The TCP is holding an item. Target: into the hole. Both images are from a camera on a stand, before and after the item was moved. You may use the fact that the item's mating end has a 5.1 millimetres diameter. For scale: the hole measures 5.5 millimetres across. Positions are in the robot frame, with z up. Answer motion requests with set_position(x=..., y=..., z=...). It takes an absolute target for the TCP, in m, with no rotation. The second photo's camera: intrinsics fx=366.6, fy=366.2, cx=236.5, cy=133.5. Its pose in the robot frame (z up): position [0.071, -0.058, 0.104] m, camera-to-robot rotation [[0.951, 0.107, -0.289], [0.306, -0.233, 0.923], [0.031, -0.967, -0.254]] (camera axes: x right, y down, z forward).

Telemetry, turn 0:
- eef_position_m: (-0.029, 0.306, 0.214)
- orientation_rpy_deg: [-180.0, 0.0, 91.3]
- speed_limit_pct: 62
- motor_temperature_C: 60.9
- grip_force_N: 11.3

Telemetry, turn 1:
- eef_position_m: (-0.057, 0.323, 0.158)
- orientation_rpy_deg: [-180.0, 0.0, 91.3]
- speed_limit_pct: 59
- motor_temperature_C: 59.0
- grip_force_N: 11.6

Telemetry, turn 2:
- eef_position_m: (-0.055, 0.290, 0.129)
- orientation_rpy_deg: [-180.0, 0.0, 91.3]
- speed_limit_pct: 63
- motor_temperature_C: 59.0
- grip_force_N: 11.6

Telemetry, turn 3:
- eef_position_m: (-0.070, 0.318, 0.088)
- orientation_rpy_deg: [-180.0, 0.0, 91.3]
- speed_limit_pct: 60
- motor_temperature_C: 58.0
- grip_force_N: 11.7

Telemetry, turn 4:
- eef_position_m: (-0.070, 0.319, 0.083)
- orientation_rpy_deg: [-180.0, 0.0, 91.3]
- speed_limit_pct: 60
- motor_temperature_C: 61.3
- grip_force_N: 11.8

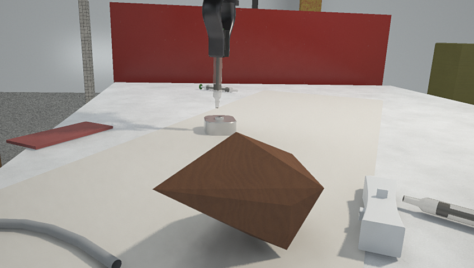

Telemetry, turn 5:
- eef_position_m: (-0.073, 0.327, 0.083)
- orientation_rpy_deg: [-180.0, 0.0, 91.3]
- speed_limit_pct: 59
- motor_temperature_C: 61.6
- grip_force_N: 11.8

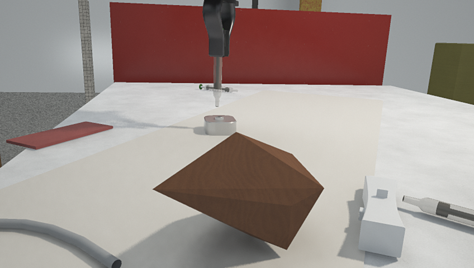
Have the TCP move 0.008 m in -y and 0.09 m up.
set_position(x=-0.073, y=0.319, z=0.173)
